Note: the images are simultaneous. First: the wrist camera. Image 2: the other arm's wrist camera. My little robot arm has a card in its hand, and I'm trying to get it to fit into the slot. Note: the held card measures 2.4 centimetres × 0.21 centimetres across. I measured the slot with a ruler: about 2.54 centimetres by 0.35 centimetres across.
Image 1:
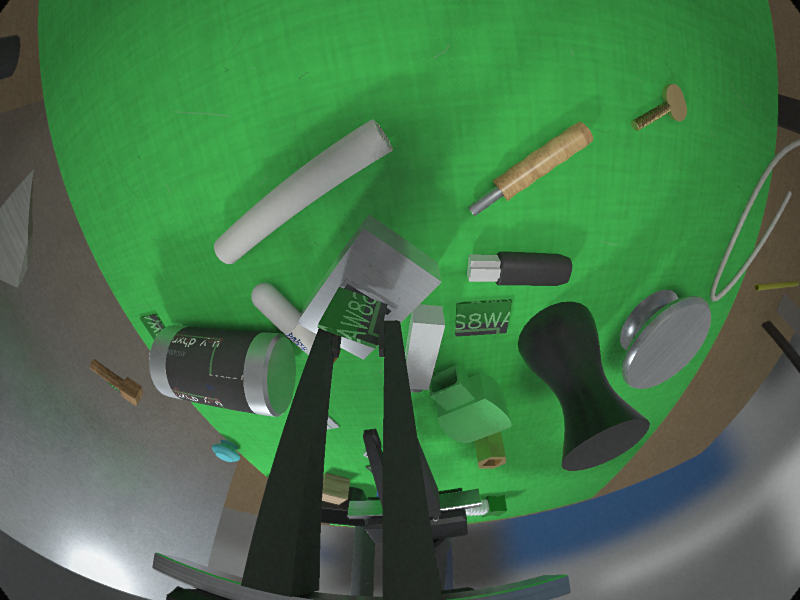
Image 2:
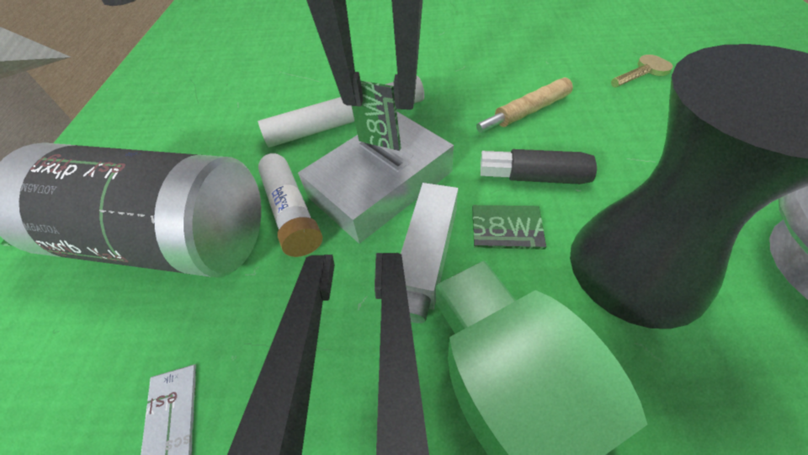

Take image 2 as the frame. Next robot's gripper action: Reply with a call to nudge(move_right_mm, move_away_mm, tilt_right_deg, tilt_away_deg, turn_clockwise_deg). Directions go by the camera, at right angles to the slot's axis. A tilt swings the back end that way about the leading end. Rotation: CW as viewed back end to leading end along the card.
nudge(1.2, -3.5, 1, -8, 17)
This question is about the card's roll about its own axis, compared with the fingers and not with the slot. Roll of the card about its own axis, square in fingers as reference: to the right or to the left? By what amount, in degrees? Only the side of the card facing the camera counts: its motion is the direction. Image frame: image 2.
22 deg left
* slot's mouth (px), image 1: (368, 300)
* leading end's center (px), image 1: (362, 297)
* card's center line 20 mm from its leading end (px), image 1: (353, 319)
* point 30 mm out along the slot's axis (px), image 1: (360, 343)
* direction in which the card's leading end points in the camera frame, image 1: [0.08, -0.47, 0.88]
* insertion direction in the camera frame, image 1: [0.02, -0.58, 0.82]
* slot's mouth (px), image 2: (383, 152)
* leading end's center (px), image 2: (379, 145)
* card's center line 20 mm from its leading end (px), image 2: (373, 108)
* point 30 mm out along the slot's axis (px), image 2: (375, 100)
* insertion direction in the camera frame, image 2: [0.06, 0.60, 0.80]
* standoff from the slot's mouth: 2.1 mm
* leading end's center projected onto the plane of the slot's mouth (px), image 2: (380, 148)
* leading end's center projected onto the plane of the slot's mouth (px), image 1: (363, 294)
